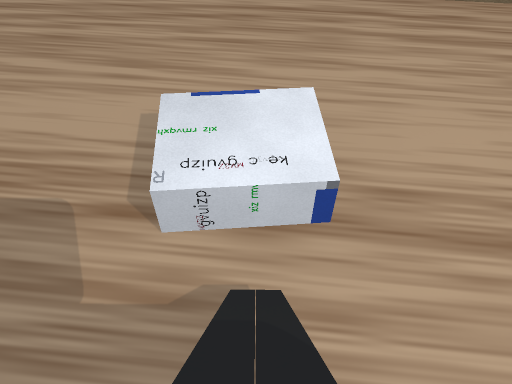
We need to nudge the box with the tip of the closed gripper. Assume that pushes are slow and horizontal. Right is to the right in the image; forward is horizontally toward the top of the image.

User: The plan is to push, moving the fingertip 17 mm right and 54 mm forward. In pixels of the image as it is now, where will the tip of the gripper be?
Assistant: (300, 166)

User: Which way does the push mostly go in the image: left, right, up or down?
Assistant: up

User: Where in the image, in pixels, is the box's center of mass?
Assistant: (242, 155)

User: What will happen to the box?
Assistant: It slides, and turns counterclockwise by about 20° (seen from above).

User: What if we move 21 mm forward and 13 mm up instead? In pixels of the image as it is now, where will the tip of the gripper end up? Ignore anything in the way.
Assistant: (255, 215)

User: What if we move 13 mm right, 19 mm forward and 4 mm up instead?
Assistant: (295, 237)
